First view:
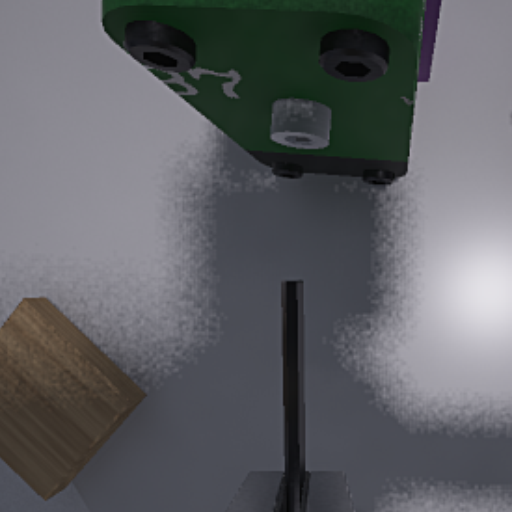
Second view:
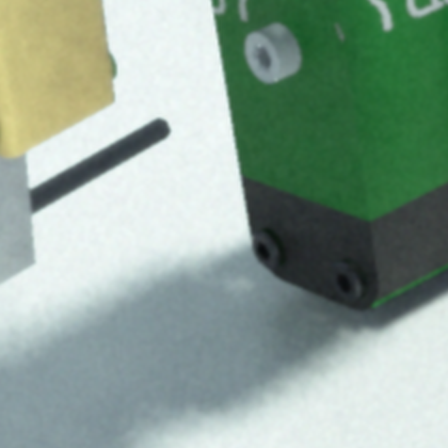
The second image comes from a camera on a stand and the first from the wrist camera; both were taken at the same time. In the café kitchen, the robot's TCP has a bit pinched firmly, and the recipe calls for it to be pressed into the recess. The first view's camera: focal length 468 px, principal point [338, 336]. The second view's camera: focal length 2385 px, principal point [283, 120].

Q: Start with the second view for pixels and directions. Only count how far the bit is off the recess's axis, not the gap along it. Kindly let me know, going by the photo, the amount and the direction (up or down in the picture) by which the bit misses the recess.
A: Down, 3 mm
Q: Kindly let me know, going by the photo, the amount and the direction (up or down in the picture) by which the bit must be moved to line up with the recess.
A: Up, 3 mm
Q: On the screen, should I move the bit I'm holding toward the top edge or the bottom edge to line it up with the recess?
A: top
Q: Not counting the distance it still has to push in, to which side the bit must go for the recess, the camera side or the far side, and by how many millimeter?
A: To the camera side, 2 mm.
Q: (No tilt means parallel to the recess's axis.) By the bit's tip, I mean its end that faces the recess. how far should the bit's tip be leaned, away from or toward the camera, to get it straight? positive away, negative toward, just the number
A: -4°
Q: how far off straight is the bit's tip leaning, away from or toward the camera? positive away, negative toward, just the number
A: +4°
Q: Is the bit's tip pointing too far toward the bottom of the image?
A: No
